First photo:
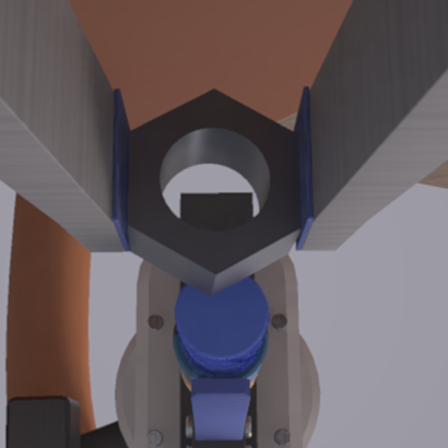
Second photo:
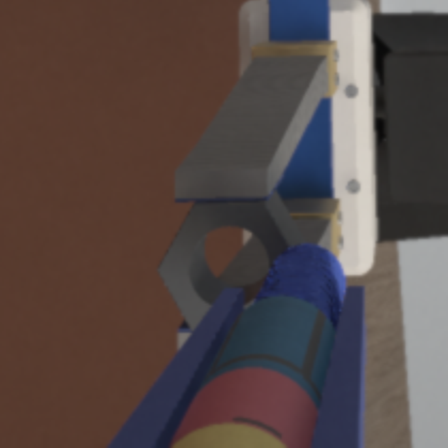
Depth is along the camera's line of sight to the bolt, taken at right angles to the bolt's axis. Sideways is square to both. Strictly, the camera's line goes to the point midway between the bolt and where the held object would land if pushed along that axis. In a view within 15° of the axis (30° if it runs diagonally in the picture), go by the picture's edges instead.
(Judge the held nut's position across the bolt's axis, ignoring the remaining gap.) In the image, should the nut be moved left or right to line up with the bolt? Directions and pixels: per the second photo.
Right

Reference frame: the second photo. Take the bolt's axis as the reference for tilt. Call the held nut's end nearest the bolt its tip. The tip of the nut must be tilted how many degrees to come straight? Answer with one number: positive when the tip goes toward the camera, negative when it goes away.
-5°

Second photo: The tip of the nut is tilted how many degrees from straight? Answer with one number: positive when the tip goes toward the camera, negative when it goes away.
+5°

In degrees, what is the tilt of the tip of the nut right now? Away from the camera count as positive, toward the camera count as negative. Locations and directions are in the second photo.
-5°
